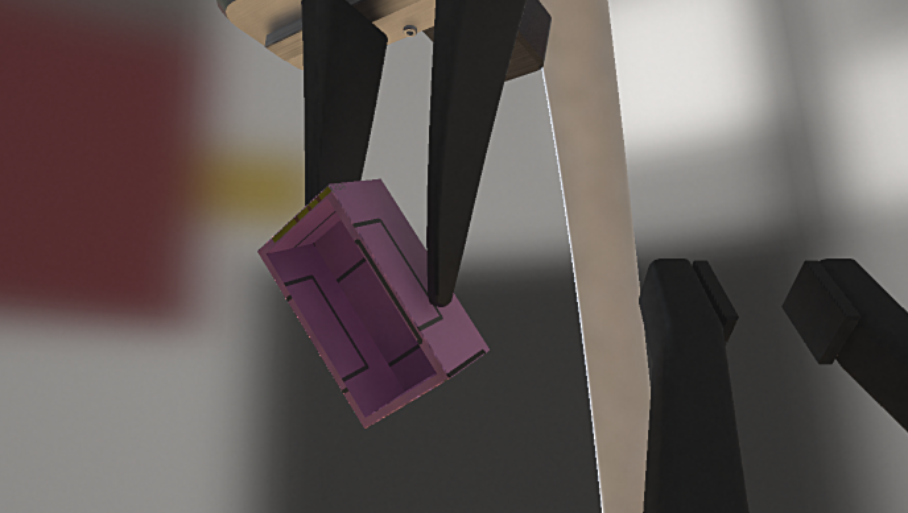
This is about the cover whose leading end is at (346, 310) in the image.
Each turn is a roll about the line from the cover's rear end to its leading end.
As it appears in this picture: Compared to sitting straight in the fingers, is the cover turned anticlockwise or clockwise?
Anticlockwise

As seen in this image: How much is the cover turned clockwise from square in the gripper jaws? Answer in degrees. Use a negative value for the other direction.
-25

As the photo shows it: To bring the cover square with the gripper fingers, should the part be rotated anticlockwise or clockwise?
Clockwise
